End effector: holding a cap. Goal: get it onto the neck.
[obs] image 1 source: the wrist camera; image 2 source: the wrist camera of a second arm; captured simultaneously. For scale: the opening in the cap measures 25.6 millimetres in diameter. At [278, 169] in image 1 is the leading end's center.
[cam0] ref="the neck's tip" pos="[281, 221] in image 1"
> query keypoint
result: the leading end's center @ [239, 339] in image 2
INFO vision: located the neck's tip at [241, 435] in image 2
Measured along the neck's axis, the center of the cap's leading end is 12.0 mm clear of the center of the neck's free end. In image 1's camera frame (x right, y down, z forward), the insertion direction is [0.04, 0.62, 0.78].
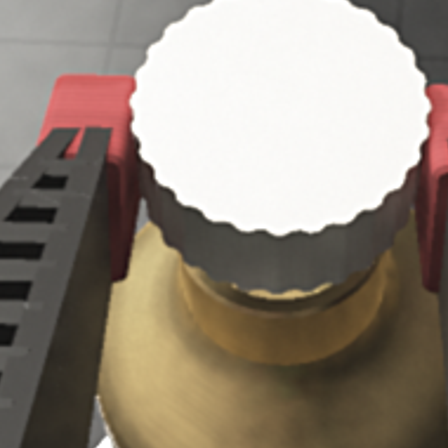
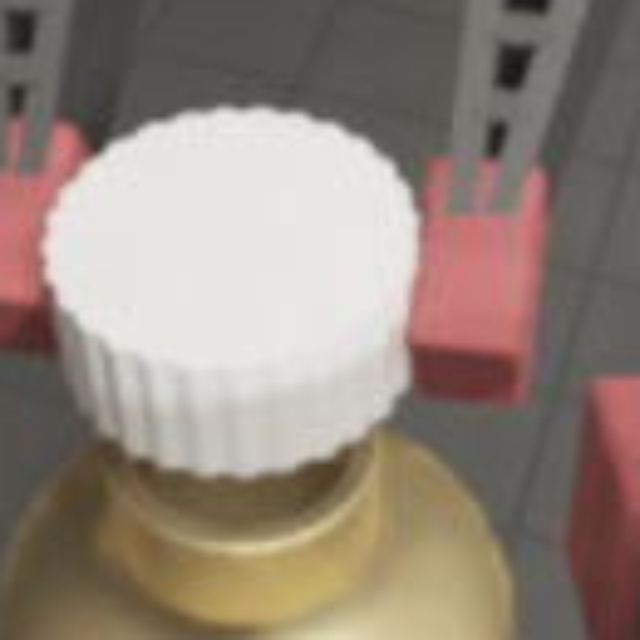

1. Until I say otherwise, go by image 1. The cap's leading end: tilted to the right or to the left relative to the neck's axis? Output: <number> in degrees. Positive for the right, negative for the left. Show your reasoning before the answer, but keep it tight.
Leading end at [278, 169]
10 mm back along its center line: [279, 116]
If it were straight, that would be at [275, 113]
The difference has a component of 4.0 px to the right
At about 9.87 px/mm, that's 4.0 / 9.87 = 0.4 mm
Its tail end leans asin(0.4 / 10) = 2° that way, so its leading end points to the left
Final answer: -2
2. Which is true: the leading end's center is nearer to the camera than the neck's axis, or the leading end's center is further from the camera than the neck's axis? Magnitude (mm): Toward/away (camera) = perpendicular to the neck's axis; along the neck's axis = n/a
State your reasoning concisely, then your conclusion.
Image 1: leading end at [278, 169], neck at [281, 221]
Image 2: leading end at [239, 339], neck at [241, 435]
Let g be the gap along the axis, d the offset away from image 1's camera, and s the offset to the right in image 1
s ≈ -0.1 mm
In image 1 it looks 5.6 mm out along the axis: 0.54 g + 0.84 d = 5.6
In image 2 it looks 8.1 mm out along the axis: 0.61 g - 0.78 d + 0.14 s = 8.1
Solving: g = 12.0 mm, d = -1.0 mm
Final answer: nearer, 1.0 mm
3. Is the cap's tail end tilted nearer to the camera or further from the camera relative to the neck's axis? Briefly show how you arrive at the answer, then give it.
Leading end at [278, 169]
10 mm back along its center line: [279, 116]
If it were straight, that would be at [275, 113]
The difference has a component of 3.8 px nearer to the camera
At about 7.93 px/mm, that's 3.8 / 7.93 = 0.5 mm
Its tail end leans asin(0.5 / 10) = 3° that way, so its leading end points further from the camera
Final answer: nearer
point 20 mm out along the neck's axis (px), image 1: [276, 117]
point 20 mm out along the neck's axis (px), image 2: [233, 284]
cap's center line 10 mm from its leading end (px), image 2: [231, 254]
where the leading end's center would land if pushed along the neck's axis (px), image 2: [244, 427]
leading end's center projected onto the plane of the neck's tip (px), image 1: [281, 228]
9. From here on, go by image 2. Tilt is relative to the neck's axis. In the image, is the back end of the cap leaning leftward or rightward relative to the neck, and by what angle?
Leftward, 2°
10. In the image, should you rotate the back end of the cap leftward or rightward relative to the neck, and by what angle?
Rightward, 2°
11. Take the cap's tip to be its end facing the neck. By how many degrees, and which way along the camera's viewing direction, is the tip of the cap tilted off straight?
3° toward the camera
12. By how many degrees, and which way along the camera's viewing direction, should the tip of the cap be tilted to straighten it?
3° away from the camera
